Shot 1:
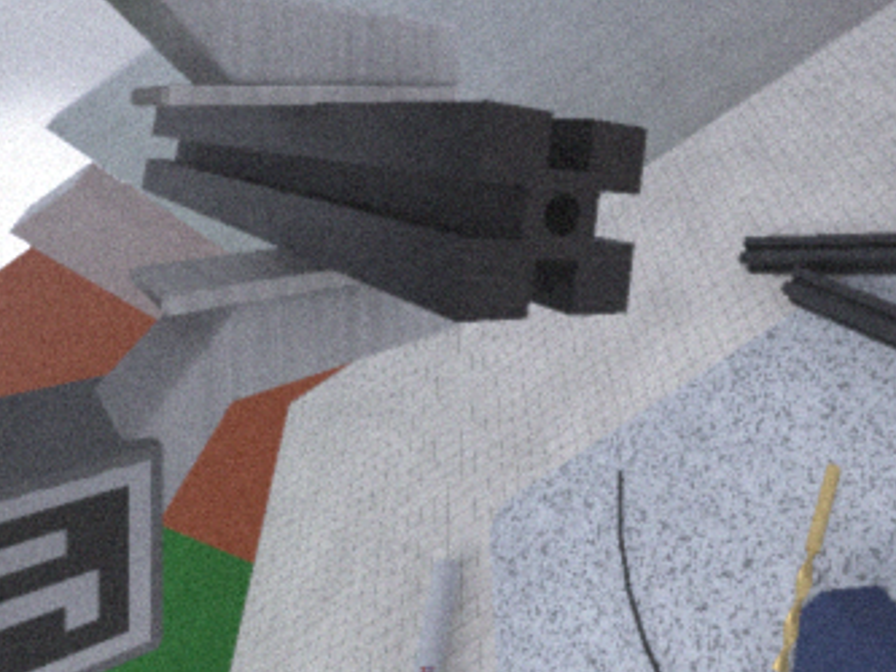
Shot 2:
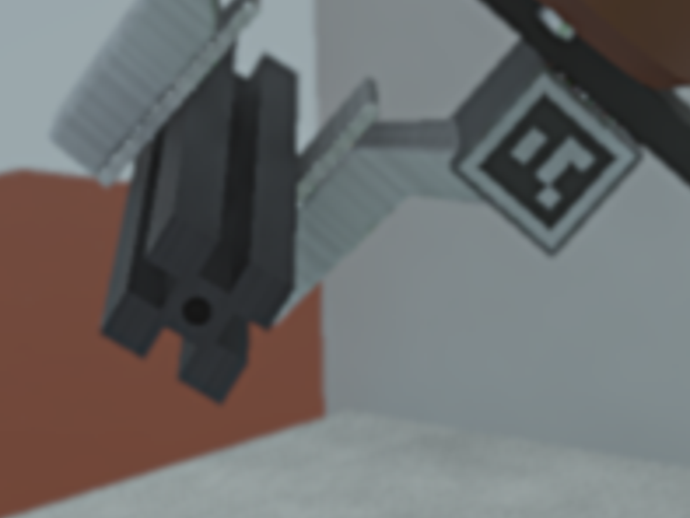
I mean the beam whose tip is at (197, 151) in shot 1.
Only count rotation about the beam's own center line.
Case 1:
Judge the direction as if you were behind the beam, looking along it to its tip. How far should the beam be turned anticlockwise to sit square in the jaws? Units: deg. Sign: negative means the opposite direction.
9
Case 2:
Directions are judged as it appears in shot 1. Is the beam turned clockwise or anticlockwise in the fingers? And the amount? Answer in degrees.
clockwise, 9°
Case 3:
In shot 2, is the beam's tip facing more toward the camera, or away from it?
toward
